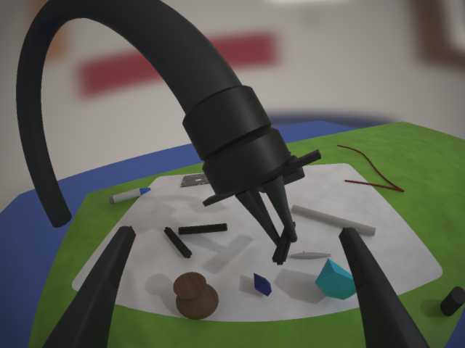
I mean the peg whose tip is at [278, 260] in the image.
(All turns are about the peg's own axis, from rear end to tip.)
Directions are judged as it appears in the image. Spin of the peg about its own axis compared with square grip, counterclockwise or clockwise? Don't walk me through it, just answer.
clockwise
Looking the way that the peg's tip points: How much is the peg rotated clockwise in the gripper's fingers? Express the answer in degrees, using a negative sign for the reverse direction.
-10.2
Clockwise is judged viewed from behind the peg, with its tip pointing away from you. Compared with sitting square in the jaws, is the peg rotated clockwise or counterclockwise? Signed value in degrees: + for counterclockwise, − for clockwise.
10.2
